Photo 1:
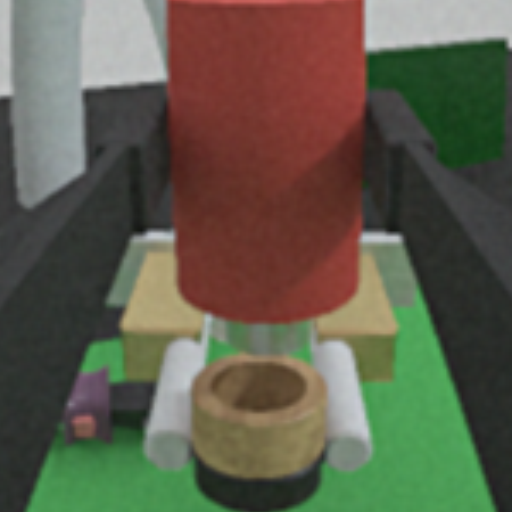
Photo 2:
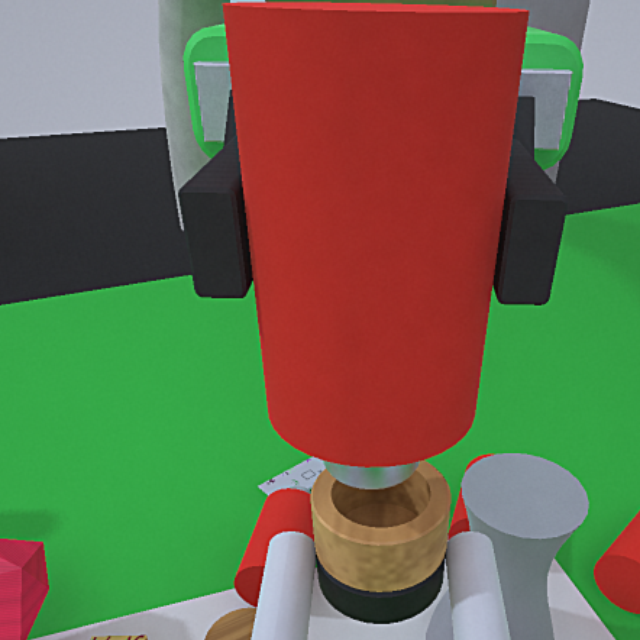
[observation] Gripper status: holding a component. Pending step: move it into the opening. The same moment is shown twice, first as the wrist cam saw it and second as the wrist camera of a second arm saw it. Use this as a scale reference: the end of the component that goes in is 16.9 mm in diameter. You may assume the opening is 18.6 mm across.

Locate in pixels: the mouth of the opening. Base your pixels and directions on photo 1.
[258, 385]
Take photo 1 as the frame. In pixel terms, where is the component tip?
[268, 335]
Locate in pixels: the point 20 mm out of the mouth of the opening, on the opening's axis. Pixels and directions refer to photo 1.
[259, 293]
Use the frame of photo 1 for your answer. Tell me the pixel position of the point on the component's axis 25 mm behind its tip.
[267, 213]
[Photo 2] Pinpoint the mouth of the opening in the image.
[380, 491]
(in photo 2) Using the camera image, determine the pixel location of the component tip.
[371, 458]
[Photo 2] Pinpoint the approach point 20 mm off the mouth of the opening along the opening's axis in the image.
[380, 402]
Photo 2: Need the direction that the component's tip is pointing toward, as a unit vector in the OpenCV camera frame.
[-0.02, 0.80, 0.60]
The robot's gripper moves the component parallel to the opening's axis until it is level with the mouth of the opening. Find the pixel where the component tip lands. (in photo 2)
[371, 500]
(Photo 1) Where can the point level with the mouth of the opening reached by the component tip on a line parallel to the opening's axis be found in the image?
[267, 379]
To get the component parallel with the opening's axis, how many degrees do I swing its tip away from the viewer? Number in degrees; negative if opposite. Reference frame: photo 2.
1
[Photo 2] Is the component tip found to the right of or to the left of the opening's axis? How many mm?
1.7 mm left
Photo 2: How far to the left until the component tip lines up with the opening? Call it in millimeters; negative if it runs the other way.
-1.7
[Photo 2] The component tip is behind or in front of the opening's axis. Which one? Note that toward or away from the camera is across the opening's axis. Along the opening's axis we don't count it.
in front
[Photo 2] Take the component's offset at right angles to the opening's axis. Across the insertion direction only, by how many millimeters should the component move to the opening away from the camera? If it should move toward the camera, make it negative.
+2.4 mm
